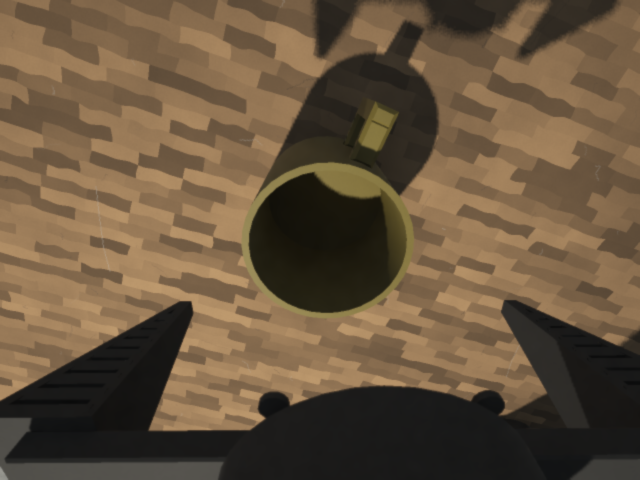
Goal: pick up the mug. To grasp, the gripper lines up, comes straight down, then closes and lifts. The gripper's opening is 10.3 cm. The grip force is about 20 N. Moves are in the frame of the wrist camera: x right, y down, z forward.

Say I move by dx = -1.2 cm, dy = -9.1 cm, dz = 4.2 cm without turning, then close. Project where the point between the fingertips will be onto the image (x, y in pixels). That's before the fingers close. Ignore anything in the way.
[313, 87]

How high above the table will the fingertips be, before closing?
6.2 cm

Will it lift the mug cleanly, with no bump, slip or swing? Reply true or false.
false

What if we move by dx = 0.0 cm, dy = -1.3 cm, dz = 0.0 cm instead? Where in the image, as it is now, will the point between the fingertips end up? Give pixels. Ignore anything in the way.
[347, 265]

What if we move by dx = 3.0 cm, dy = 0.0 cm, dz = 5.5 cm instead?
[400, 285]

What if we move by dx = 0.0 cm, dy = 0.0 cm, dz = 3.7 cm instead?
[341, 290]
